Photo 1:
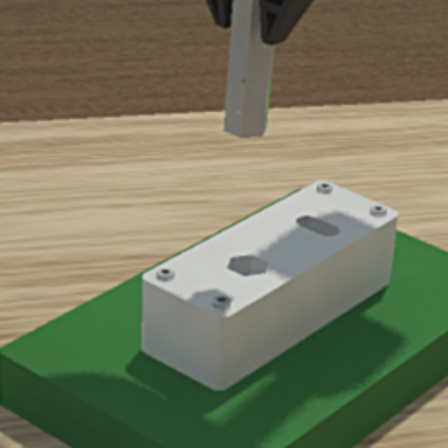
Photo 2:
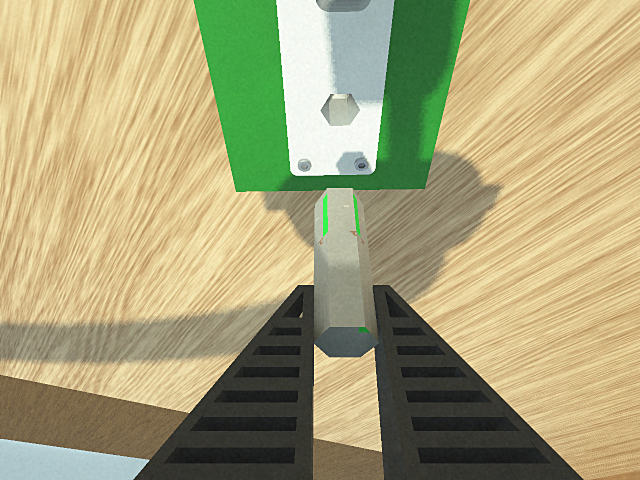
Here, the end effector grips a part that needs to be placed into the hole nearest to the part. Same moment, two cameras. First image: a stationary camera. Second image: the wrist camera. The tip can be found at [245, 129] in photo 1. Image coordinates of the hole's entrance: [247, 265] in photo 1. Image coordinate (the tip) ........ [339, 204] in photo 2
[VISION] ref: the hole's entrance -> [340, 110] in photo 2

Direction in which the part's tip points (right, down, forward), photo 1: [-0.09, 0.84, 0.53]
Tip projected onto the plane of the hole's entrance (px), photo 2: [333, 116]
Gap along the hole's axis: 44 mm
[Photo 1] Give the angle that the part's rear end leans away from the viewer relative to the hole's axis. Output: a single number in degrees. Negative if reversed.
3
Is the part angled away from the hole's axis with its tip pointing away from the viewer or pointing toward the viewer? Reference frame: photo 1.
Toward
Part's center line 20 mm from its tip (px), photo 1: [250, 61]
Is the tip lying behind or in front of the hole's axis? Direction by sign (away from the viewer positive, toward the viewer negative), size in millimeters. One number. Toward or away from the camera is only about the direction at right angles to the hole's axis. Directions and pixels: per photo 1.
0
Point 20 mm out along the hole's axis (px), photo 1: [251, 206]
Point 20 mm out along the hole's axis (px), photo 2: [343, 144]
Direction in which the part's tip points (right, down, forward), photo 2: [0.00, -0.71, 0.71]
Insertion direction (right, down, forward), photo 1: [-0.07, 0.82, 0.57]
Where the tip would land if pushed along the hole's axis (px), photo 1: [237, 265]
